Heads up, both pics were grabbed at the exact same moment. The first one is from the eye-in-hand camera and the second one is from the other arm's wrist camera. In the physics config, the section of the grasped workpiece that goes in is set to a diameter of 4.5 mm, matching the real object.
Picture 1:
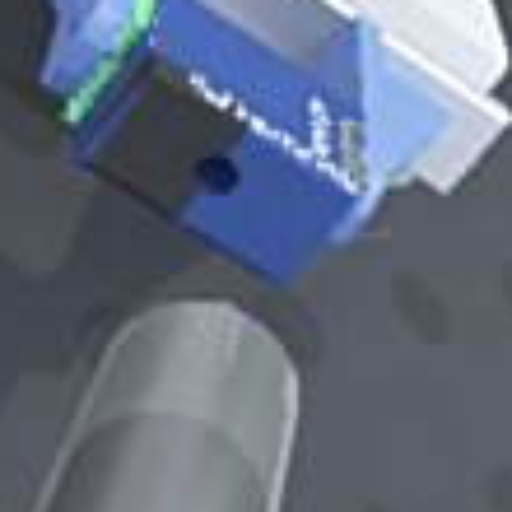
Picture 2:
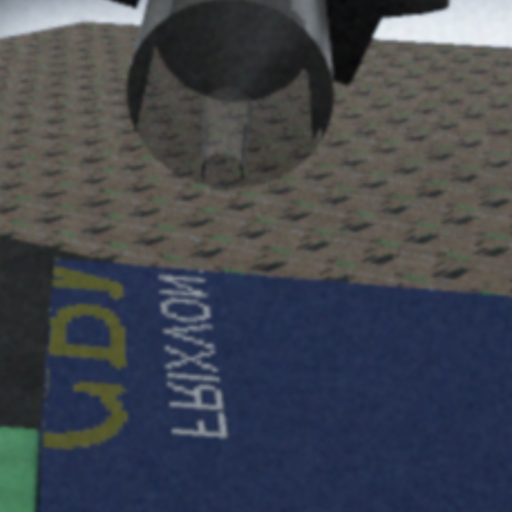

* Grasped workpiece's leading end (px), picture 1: (222, 316)
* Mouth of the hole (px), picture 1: (216, 176)
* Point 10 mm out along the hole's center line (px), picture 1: (210, 215)
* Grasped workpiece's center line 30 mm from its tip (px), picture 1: (172, 474)
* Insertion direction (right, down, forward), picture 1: [0.01, -0.47, 0.88]
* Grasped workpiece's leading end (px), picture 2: (222, 171)
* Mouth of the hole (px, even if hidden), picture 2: (310, 387)
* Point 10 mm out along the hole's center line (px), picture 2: (289, 300)
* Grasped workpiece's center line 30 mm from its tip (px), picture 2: (233, 40)
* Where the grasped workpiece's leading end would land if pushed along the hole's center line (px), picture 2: (263, 382)
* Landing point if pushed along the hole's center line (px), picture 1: (236, 188)
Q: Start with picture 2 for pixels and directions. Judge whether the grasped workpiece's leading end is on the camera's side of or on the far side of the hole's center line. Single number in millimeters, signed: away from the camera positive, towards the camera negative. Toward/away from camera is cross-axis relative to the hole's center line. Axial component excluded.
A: -1
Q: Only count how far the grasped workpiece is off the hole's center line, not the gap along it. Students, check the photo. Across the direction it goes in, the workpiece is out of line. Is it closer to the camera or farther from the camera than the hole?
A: Closer
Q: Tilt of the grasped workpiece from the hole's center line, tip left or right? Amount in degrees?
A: Left, 7 degrees
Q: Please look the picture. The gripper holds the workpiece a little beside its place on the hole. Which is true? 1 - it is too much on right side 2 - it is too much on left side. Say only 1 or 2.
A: 2
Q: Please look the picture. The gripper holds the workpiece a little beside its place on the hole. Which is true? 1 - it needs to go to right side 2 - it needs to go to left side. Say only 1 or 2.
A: 1
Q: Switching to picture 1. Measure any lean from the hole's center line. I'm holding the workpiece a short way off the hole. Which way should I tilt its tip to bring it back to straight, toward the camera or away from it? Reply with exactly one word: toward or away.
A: toward
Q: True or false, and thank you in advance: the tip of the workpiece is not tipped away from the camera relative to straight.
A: False
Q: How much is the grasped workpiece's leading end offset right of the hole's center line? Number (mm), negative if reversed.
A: 3
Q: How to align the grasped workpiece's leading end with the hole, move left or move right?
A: Left
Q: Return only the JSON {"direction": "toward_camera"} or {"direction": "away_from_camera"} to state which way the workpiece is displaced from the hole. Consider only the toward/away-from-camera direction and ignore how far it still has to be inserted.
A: {"direction": "away_from_camera"}
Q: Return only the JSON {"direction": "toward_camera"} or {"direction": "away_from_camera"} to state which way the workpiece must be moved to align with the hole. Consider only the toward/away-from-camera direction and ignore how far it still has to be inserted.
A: {"direction": "toward_camera"}
